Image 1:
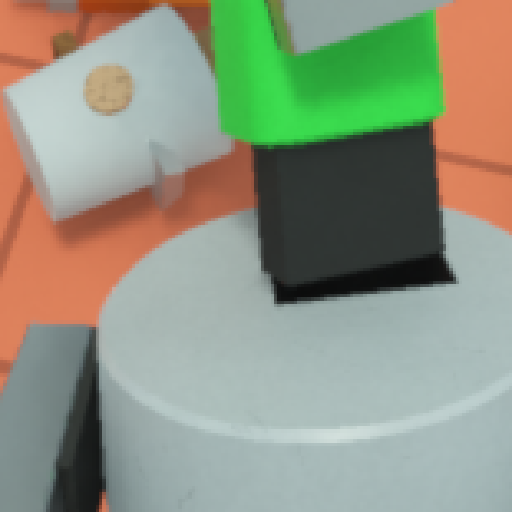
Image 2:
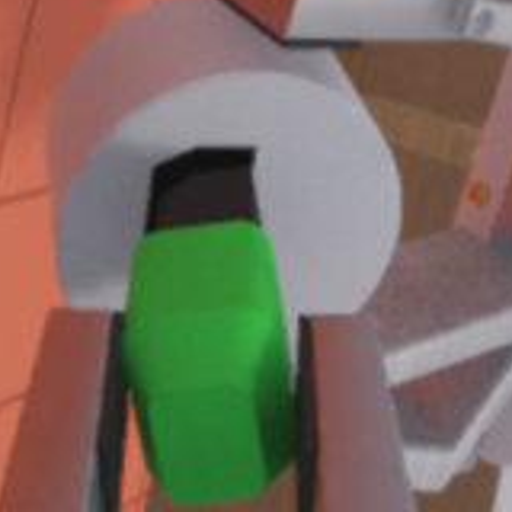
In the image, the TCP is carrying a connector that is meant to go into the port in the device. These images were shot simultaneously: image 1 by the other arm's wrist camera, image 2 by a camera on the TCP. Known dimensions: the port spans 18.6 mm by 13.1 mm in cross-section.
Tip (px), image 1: (344, 257)
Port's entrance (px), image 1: (357, 263)
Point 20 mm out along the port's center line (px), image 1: (349, 84)
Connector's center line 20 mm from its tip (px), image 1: (327, 67)
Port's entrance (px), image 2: (197, 210)
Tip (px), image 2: (215, 231)
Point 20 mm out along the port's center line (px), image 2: (228, 317)
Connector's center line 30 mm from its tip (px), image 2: (209, 410)
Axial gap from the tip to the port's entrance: 2 mm
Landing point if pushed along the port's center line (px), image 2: (212, 222)
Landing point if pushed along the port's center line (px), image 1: (344, 275)
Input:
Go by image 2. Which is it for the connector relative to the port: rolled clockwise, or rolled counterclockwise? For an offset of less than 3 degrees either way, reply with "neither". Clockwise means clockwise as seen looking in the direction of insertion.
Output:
Counterclockwise
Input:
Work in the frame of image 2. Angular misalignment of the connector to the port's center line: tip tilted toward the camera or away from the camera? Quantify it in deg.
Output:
Away, 4 degrees
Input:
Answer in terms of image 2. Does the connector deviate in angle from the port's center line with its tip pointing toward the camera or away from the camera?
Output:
Away
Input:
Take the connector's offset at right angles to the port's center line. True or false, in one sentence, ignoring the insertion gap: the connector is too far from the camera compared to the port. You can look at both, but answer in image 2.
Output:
True, it is too far from the camera.
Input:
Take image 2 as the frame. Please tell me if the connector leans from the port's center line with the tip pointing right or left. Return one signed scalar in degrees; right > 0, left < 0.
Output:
+12
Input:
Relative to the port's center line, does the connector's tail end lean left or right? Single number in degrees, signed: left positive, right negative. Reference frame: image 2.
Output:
+12
